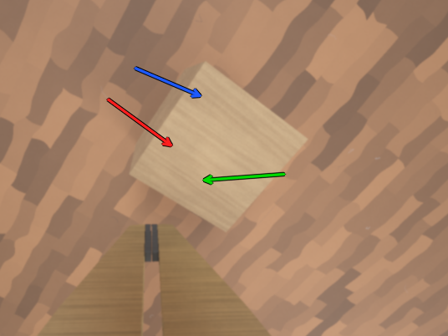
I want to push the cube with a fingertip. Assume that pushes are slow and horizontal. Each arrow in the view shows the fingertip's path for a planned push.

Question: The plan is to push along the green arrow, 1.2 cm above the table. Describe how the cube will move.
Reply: It slides, and turns clockwise by about 35° (seen from above).
